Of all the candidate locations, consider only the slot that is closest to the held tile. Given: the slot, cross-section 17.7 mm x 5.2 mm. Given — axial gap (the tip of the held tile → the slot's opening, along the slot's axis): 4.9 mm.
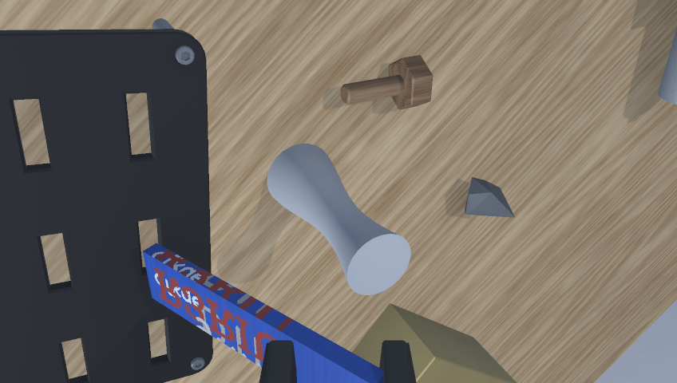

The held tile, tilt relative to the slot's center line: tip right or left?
Left

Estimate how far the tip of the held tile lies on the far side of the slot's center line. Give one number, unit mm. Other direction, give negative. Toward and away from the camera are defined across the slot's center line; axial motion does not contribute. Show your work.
Tip at (153, 270), slot at (150, 247)
Gap along the axis ≈ 4.9 mm
Pushed straight in, it lands at (150, 261)
Its miss has a component of 13.0 px away from the camera
Scale that way ≈ 2.85 px/mm
Offset = 13.0 / 2.85 = 4.6 mm
Answer: 4.6

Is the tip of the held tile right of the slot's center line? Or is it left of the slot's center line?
Left

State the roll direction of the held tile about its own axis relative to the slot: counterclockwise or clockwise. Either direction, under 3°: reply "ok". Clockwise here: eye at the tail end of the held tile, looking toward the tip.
Counterclockwise

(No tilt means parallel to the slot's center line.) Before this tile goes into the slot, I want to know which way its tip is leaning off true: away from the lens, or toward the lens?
Toward the lens

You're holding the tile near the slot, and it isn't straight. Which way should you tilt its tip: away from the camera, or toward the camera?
away
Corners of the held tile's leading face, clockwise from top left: (142, 250), (155, 242), (164, 288), (151, 297)
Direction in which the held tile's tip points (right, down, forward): [-0.82, -0.33, 0.47]
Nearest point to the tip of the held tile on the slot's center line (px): (153, 256)
